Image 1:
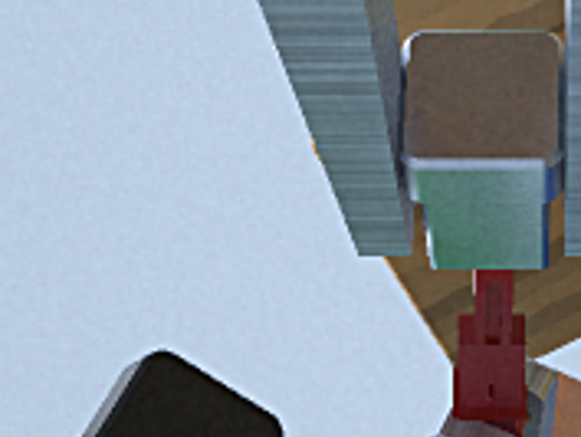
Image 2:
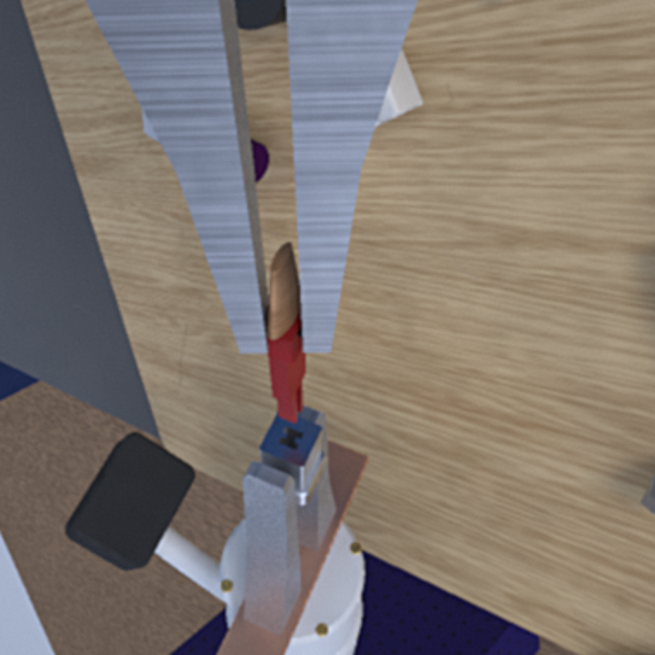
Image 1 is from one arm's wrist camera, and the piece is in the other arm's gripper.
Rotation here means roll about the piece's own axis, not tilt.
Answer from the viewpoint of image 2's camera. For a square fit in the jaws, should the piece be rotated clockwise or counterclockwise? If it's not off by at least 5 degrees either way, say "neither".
counterclockwise
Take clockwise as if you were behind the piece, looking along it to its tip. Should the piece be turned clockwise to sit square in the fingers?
no
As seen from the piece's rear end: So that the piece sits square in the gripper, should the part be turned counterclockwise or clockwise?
counterclockwise
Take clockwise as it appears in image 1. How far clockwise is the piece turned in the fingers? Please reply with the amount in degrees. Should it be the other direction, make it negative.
-26
